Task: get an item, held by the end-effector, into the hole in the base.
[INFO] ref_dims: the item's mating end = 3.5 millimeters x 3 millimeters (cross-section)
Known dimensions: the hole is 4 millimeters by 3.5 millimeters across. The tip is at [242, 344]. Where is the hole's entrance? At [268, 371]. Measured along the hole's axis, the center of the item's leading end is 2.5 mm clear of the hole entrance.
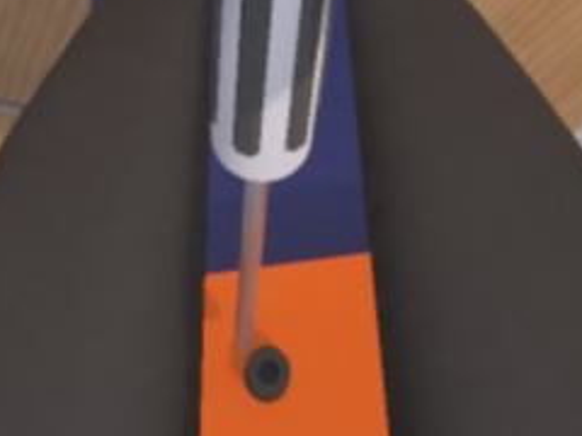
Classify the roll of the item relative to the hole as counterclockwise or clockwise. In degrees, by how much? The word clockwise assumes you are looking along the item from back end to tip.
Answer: Hard to tell from this view: probably between 24° clockwise and 6° counterclockwise. A closer look or another angle would help.
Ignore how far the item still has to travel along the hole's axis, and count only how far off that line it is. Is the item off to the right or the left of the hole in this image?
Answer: The left
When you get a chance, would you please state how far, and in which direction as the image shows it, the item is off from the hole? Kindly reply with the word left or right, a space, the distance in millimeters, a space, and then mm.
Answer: left 5 mm
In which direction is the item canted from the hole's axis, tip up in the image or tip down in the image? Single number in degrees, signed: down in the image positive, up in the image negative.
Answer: 11
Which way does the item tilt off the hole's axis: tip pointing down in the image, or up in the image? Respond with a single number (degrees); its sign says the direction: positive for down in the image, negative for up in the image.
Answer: 11
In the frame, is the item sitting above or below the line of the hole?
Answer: Above
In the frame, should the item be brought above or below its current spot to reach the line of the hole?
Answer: Below
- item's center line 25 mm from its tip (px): [248, 278]
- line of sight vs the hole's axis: 11°
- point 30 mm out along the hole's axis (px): [279, 331]
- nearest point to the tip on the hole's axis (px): [269, 368]
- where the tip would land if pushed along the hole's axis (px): [242, 347]
